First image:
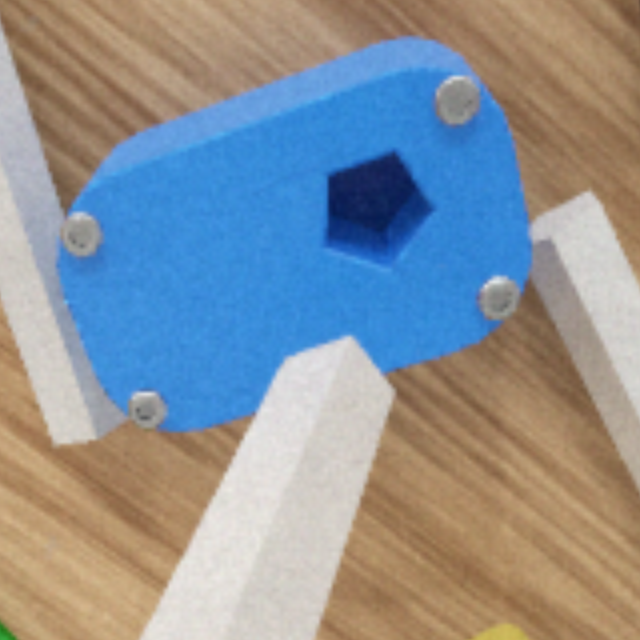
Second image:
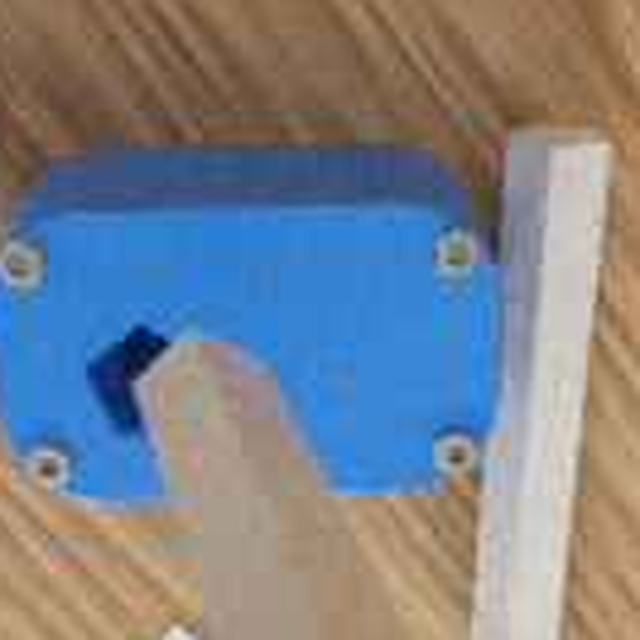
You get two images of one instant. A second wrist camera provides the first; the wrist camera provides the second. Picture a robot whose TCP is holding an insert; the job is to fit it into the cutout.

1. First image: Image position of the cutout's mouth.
x=374, y=212
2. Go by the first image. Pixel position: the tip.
x=335, y=391
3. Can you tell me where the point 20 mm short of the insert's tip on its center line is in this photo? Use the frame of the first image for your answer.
x=302, y=471
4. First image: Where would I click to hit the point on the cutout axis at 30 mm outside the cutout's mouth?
x=384, y=276
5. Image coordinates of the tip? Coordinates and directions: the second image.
x=202, y=392
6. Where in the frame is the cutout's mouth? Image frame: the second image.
x=147, y=385
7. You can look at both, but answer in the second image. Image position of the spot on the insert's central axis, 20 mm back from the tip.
x=235, y=473
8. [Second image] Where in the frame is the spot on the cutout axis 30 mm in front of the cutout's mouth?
x=126, y=494
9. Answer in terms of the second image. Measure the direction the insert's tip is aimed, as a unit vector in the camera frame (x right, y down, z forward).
[-0.27, -0.52, 0.81]
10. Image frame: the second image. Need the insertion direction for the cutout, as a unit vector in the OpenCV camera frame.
[-0.08, -0.54, 0.84]
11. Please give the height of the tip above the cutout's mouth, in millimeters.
29.9
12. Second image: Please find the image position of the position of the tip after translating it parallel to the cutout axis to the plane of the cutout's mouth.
x=213, y=295
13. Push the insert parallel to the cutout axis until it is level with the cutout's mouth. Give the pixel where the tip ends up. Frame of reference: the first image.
x=332, y=313
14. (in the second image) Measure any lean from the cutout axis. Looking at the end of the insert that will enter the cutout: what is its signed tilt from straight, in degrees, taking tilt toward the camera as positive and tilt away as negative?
-3°
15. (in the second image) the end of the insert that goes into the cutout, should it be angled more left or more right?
right
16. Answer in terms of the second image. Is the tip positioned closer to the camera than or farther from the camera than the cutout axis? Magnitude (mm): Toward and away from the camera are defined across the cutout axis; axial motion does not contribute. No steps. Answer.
12.2 mm closer
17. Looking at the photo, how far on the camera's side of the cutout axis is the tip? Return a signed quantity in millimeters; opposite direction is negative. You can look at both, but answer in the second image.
12.2
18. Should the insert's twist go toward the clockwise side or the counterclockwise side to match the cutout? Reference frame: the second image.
clockwise
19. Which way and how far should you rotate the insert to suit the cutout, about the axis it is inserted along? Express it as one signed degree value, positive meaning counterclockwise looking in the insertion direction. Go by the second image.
-5°
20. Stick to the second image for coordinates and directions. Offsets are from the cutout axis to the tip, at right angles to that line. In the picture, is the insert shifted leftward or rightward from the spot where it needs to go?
It's shifted rightward.
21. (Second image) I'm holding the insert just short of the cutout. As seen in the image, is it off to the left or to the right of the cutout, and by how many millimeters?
To the right, 5.7 mm
